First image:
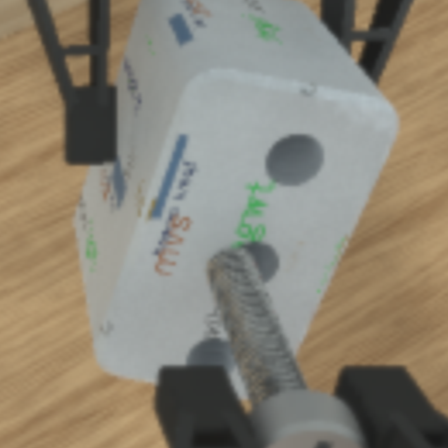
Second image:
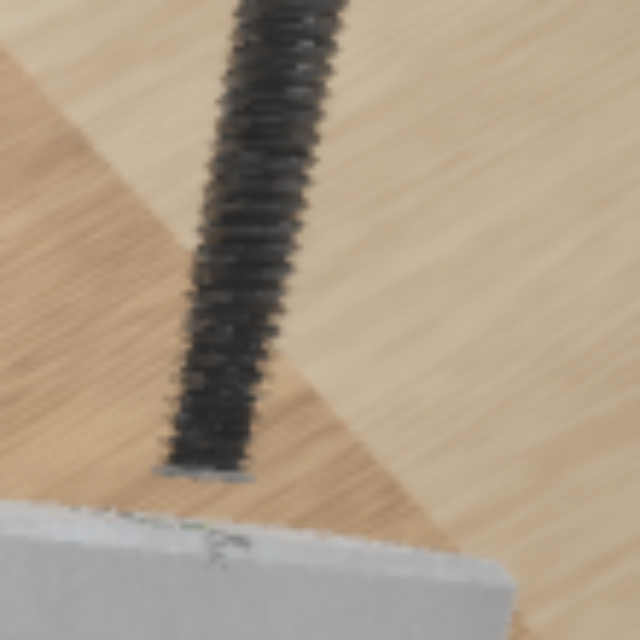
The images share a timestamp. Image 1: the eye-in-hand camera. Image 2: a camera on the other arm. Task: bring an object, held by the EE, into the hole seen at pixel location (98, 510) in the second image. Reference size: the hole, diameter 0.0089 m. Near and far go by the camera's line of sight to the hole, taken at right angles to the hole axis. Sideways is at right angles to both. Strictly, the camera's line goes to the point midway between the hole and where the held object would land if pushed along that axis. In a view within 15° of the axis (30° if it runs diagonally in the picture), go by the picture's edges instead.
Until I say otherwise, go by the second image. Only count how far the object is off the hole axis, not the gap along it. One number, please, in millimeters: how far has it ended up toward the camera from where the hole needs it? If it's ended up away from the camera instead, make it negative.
+19.0 mm
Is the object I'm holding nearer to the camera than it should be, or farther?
It's nearer than it should be.
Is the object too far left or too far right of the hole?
right
